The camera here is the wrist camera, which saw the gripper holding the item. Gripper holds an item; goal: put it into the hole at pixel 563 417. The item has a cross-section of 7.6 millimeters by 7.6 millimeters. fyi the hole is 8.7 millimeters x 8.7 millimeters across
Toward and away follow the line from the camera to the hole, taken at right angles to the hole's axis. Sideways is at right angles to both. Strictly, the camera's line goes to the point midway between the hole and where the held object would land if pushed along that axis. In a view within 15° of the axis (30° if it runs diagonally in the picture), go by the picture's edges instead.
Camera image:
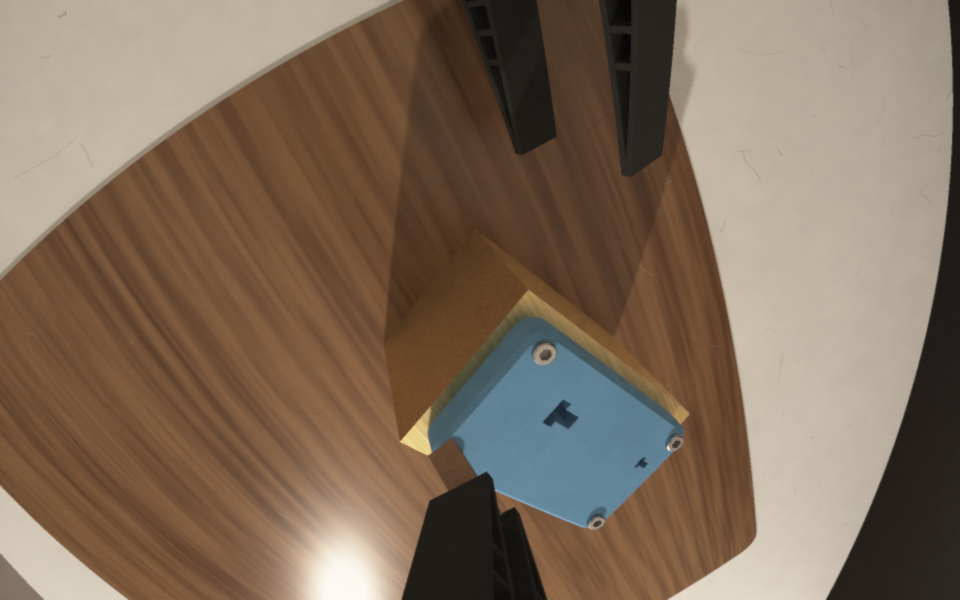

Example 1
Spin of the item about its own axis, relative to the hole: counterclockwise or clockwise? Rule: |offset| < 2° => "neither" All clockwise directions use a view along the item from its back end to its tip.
clockwise
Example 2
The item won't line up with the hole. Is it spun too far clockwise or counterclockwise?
It's spun 20° too far clockwise.
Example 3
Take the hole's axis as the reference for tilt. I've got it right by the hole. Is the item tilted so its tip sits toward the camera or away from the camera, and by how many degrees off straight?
Tip toward the camera, 15°
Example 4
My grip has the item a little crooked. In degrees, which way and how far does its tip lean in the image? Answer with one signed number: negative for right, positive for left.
9°
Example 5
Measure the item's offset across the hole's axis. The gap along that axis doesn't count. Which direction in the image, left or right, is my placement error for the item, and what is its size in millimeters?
Left, 32.3 mm
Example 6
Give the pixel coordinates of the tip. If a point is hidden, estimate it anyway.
[446, 452]
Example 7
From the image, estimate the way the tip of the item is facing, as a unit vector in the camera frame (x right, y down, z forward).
[-0.46, -0.50, 0.73]
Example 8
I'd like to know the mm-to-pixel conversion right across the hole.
3.6
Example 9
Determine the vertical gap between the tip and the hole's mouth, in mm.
5.2 mm
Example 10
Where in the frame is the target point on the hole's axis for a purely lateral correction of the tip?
[570, 427]
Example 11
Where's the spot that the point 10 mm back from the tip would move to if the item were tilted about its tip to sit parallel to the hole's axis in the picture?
[454, 478]
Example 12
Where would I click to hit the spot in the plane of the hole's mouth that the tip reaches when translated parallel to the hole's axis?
[442, 440]
